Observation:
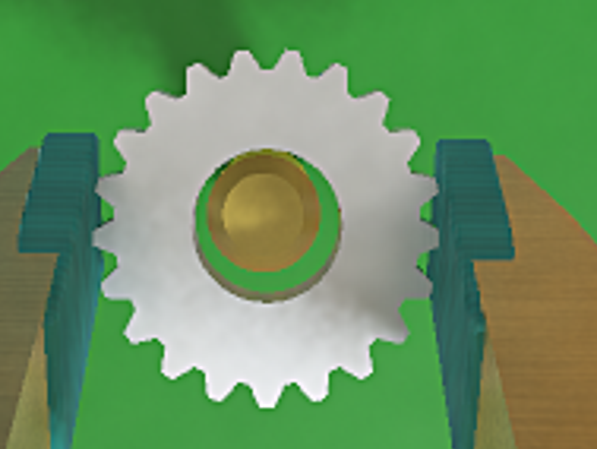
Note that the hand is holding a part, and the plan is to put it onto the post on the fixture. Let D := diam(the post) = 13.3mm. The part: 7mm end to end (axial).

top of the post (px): (263, 214)
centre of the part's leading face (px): (267, 218)
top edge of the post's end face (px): (263, 173)
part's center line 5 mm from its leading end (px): (267, 223)
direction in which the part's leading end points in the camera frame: [0.00, 0.13, 0.99]

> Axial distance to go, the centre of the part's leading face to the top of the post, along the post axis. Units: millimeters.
Can't tell exactly from nearly end-on: about 0 to 11 mm. A side view would settle it.
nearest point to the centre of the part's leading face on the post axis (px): (263, 215)
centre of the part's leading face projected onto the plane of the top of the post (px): (267, 217)
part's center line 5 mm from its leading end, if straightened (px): (267, 221)
